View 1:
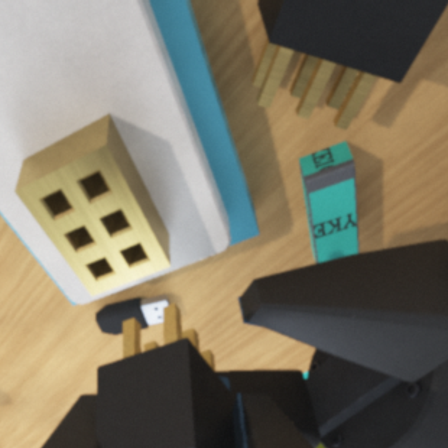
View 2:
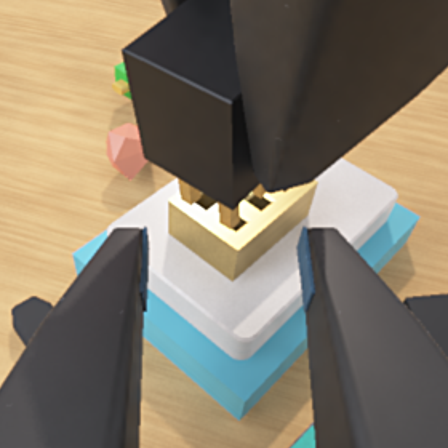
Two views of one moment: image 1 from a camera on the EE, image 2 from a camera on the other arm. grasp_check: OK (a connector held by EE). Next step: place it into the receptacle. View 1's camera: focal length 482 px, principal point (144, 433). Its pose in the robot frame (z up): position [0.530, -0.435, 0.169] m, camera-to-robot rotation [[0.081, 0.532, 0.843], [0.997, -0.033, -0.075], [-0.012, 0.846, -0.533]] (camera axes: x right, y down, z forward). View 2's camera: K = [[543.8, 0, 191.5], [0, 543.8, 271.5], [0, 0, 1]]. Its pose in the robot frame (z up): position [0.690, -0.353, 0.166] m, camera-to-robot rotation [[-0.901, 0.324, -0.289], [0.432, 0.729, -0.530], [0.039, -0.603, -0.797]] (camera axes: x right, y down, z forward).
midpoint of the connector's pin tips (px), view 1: (170, 339)
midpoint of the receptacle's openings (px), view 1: (98, 231)
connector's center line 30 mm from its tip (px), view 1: (175, 435)
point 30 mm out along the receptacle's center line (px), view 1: (90, 304)
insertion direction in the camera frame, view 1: [0.01, -0.85, 0.53]
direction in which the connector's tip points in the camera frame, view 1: [-0.02, -0.91, 0.41]
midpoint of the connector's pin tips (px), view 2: (240, 179)
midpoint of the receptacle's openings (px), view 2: (244, 190)
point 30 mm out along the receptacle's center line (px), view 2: (257, 111)
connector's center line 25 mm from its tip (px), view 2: (239, 98)
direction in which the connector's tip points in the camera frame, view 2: [0.08, 0.54, 0.84]
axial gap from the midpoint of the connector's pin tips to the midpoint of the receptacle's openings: 28.3 mm
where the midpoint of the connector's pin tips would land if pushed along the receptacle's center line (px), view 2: (229, 251)
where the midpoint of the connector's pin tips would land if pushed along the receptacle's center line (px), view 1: (169, 273)
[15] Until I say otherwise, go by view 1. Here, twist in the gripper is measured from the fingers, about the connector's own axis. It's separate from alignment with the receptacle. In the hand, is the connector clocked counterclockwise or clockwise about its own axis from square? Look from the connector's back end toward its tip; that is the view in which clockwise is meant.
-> counterclockwise
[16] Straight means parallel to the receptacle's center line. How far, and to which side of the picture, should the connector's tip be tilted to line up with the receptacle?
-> 2° to the right
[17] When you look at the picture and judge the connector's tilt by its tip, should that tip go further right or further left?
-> The tip should go further right.
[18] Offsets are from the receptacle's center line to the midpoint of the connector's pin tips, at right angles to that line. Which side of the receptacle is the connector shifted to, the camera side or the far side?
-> The far side, 13.7 mm.
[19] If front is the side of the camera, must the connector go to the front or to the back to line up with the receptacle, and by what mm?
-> To the front, 13.7 mm.
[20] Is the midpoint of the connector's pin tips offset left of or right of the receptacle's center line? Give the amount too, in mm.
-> right, 22.1 mm
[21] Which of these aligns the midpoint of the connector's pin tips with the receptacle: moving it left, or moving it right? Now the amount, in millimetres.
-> left, 22.1 mm
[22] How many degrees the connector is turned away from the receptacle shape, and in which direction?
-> 3° counterclockwise
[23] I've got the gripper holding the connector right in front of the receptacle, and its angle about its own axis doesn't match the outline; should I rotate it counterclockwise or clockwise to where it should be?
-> Rotate it 3° clockwise.
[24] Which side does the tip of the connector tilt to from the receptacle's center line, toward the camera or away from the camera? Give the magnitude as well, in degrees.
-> toward, 8 degrees
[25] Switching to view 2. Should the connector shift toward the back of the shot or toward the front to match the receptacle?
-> Toward the back
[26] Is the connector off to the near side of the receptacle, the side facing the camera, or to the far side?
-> near
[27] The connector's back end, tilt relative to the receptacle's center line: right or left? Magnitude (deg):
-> left, 6 degrees
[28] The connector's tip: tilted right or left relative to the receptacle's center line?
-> right
